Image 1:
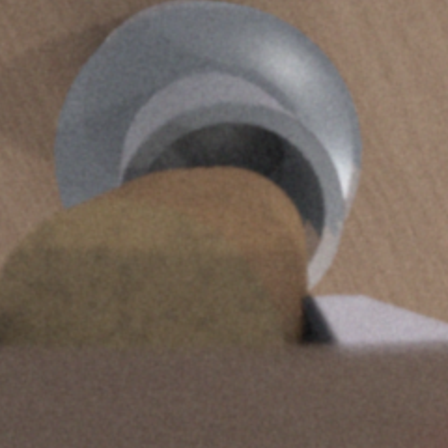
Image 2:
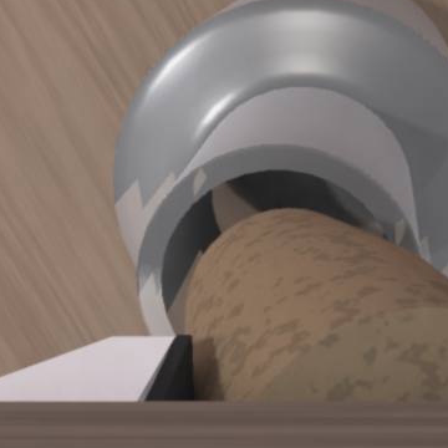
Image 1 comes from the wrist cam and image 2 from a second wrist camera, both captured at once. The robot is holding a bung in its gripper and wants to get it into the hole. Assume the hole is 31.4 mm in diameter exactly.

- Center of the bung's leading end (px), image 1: [228, 244]
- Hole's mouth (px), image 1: [230, 217]
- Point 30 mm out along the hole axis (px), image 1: [251, 274]
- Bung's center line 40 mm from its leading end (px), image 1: [147, 334]
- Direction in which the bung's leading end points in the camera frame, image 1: [0.30, -0.13, 0.94]
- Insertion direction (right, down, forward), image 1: [0.00, -0.16, 0.99]
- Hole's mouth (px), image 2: [279, 285]
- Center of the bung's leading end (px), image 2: [283, 301]
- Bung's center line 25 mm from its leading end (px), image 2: [338, 388]
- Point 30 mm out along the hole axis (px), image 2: [255, 380]
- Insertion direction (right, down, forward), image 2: [0.00, -0.19, 0.98]
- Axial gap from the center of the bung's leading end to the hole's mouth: 10.4 mm
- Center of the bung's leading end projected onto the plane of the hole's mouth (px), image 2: [289, 274]
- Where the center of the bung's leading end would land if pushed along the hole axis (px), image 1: [222, 226]
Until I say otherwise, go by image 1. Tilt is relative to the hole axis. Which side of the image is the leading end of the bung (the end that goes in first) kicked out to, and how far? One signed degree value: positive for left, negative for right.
-16°
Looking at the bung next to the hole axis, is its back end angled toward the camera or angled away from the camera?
Toward
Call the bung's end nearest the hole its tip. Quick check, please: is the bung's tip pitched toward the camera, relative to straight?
No
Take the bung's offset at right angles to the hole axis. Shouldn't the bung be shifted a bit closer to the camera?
Yes
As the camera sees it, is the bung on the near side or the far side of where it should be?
the far side
